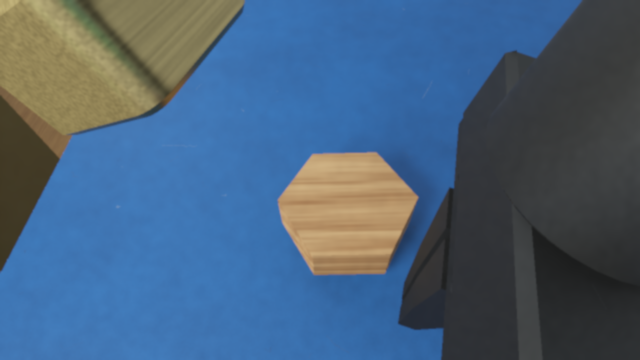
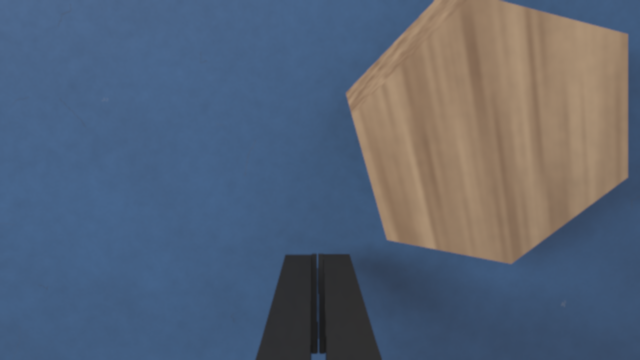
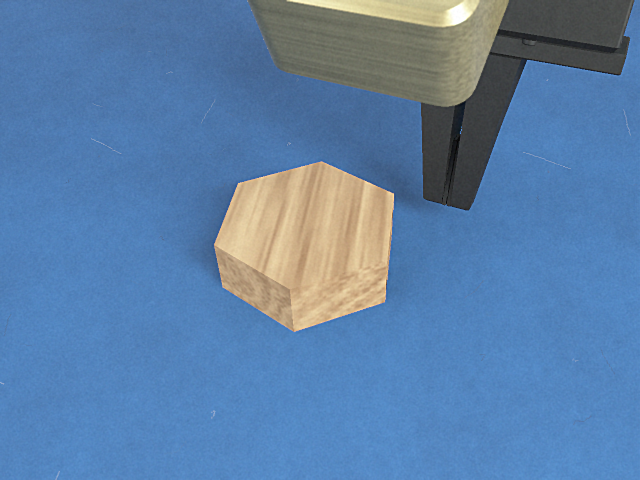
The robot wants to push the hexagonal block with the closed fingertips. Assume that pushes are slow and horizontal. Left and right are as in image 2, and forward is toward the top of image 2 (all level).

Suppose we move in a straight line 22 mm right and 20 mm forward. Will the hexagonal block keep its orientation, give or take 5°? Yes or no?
Yes
